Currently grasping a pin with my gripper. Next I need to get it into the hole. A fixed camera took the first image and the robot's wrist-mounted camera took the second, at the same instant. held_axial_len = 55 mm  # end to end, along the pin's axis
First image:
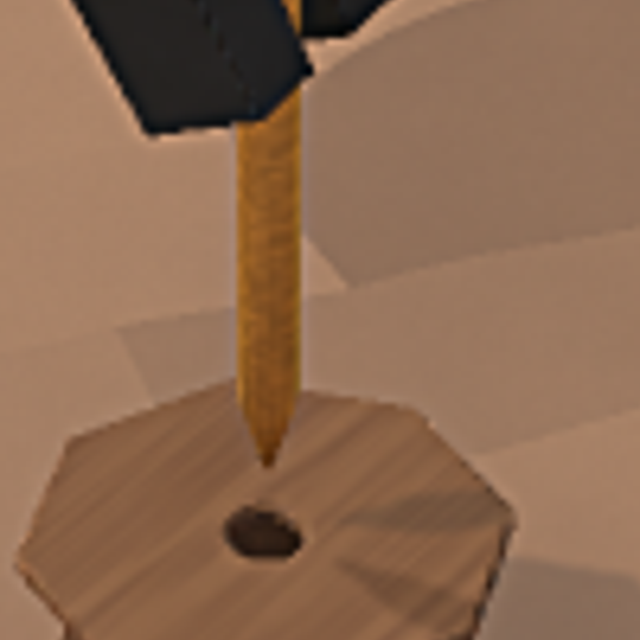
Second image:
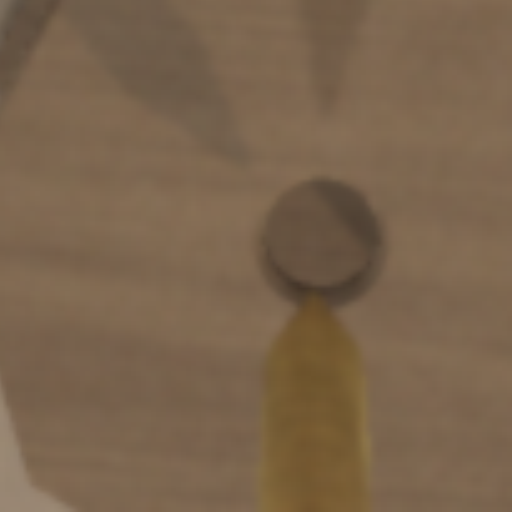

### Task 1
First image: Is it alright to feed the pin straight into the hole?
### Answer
Yes. It's lined up and straight, so guide it straight in.
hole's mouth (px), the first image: (267, 532)
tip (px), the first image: (267, 467)
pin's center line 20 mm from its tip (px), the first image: (268, 266)
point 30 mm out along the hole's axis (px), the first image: (267, 231)
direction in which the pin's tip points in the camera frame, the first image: [-0.01, 0.78, 0.63]
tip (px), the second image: (313, 300)
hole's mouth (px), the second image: (321, 241)
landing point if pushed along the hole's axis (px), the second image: (313, 244)
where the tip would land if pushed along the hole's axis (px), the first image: (267, 528)
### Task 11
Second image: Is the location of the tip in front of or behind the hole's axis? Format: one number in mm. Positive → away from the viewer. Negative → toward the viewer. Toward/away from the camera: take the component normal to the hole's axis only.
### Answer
+0.2
